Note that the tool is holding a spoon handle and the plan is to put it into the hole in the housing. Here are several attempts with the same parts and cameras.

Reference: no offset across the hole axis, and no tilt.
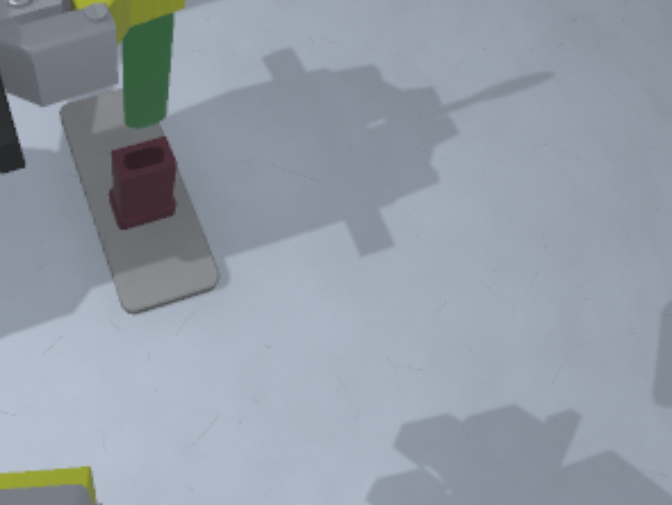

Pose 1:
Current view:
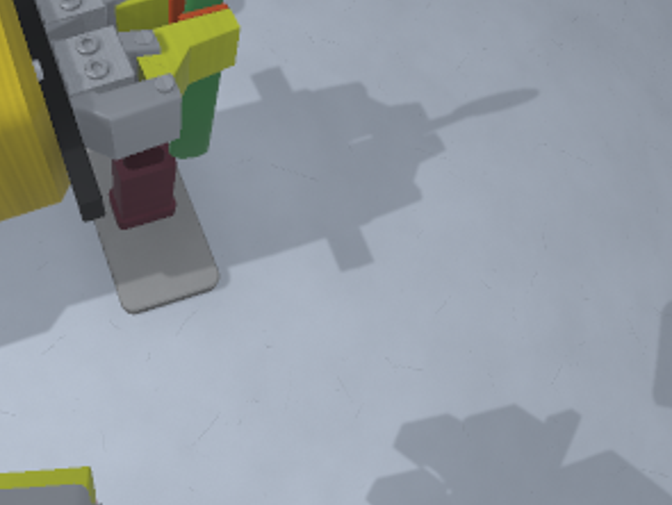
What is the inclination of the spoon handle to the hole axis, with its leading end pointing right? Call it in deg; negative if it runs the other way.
1.1
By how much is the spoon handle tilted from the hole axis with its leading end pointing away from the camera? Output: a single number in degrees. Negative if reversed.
0.4
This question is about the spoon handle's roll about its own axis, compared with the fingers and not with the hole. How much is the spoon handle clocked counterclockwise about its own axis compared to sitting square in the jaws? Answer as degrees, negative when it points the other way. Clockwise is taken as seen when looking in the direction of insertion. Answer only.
-9.9
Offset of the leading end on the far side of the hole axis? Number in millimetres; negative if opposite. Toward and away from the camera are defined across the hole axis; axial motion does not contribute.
3
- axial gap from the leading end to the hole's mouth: 1 mm

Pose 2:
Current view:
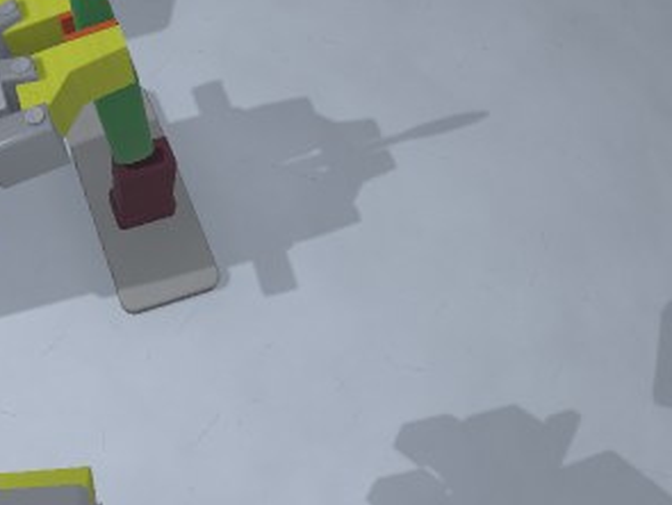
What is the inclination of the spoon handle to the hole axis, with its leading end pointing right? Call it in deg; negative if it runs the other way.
7.0
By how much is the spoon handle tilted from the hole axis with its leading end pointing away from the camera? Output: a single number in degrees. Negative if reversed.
5.0
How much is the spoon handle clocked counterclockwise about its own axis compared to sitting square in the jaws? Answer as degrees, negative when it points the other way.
0.0
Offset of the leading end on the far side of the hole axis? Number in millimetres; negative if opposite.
-3
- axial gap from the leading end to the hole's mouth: 7 mm

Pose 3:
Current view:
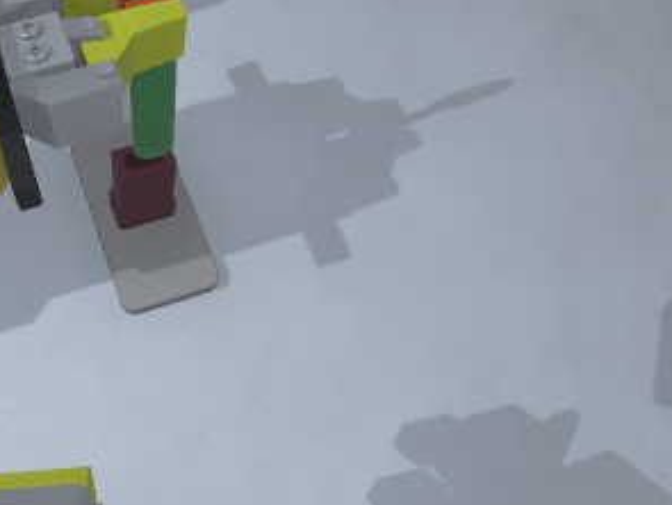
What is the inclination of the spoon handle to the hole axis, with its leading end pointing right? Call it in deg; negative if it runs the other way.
2.0
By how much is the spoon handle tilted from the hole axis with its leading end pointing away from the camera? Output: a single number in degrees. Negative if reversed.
-1.1
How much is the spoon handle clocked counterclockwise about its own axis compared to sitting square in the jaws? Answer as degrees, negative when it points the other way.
-2.8
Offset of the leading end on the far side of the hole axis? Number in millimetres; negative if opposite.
0
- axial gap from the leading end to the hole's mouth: 4 mm

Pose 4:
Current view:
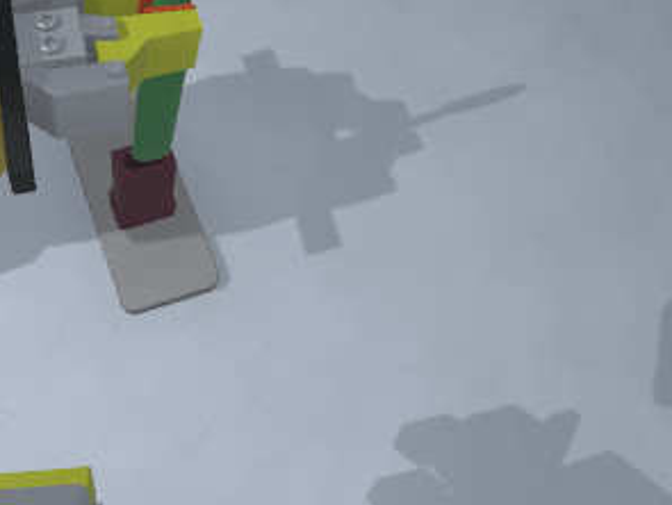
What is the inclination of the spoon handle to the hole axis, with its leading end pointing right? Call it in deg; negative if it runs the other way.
-2.7
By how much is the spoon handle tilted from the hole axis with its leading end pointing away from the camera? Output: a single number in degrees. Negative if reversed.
-0.8
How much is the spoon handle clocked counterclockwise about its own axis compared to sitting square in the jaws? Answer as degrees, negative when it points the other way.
4.1
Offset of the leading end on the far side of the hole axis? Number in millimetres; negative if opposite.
1
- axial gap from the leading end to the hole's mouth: 0 mm

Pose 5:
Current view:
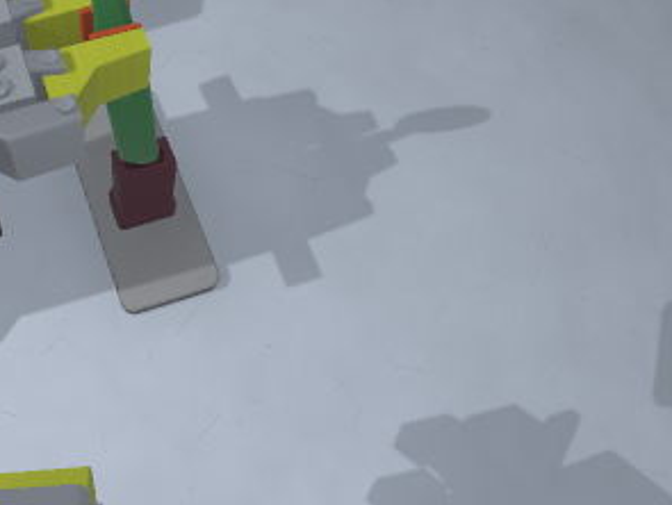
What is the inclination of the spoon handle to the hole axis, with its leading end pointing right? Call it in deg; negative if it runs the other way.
5.1
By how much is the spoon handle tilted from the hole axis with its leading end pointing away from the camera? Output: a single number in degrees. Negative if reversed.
4.1
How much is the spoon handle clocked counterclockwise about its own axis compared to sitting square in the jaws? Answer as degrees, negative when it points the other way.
-23.3
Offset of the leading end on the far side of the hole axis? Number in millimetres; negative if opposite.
-1
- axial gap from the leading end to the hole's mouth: 1 mm

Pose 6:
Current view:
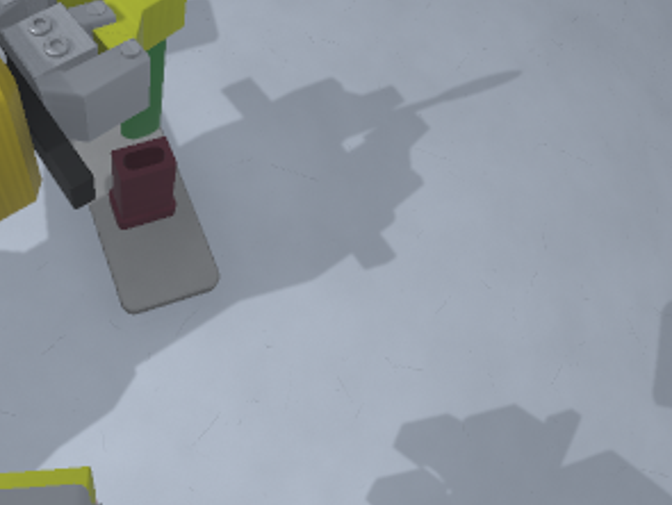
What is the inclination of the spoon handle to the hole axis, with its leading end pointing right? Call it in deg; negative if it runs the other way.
-0.1
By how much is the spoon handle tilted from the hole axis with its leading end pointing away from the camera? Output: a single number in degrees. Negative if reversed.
0.0
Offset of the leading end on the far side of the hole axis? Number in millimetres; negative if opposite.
5
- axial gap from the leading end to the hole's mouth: 10 mm

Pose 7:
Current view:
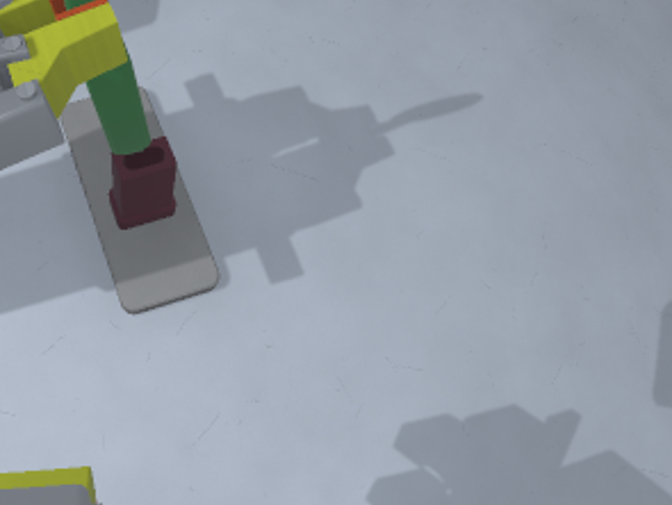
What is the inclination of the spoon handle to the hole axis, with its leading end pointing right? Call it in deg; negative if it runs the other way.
8.1
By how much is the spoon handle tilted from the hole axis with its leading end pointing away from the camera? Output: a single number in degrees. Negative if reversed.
2.9
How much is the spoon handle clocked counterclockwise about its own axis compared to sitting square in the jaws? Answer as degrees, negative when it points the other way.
-6.6
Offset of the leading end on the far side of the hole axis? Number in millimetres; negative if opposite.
-1
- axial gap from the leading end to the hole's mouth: 9 mm
